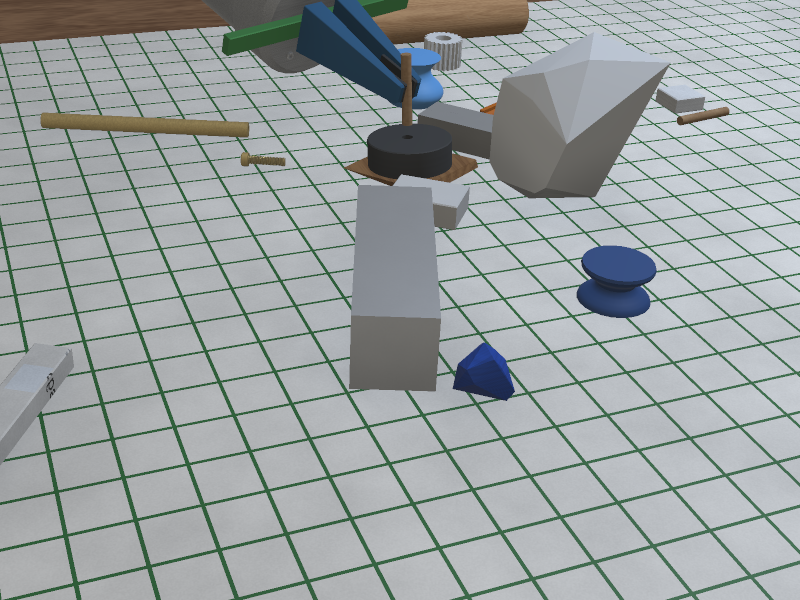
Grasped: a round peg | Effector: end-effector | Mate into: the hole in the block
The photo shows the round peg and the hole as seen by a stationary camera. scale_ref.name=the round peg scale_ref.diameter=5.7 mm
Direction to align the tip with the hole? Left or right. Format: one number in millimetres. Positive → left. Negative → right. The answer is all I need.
+0.1
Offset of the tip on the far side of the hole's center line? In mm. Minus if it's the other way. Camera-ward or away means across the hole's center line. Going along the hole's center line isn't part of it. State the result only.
0.0
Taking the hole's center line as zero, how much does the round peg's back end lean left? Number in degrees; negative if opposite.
+0.2
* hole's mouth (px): (407, 137)
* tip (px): (407, 124)
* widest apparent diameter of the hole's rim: 11 px
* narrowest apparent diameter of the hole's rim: 4 px
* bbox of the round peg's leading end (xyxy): [402, 122, 412, 125]
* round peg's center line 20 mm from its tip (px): (406, 89)
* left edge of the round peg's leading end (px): (402, 124)
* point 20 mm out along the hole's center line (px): (406, 102)
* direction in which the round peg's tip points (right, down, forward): [0.02, 0.88, 0.47]
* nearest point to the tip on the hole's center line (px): (407, 124)
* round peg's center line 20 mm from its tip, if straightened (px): (406, 89)
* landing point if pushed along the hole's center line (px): (407, 137)
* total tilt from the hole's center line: 0.4°
